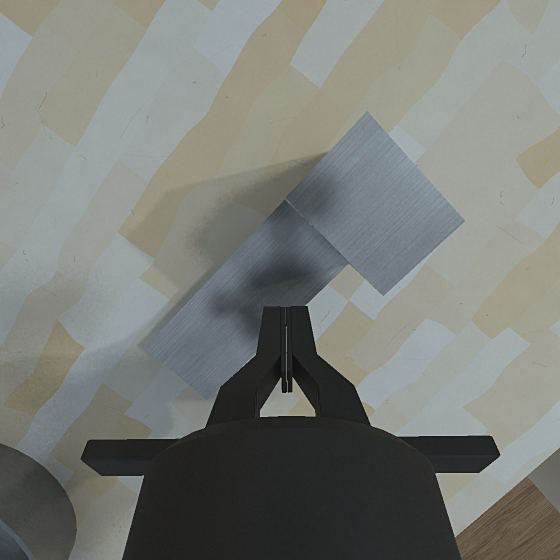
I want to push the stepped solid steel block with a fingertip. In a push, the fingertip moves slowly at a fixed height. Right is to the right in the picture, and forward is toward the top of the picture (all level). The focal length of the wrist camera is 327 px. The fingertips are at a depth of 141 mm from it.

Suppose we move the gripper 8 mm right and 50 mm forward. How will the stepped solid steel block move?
It slides along with almost no turn.

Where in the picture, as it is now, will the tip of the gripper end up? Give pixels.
[305, 198]

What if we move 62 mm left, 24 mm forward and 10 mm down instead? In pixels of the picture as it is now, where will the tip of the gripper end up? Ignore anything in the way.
[146, 260]
